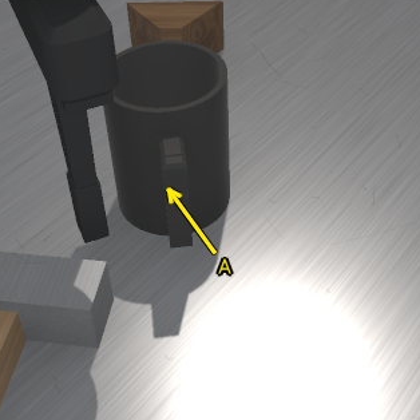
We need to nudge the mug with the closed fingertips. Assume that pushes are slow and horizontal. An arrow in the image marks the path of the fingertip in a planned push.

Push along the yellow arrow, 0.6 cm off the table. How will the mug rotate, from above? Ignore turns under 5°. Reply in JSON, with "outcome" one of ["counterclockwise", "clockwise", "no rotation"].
{"outcome": "no rotation"}

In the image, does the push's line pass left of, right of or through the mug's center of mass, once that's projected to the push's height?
Through it

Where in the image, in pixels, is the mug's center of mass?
[170, 152]

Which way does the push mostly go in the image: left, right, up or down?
up
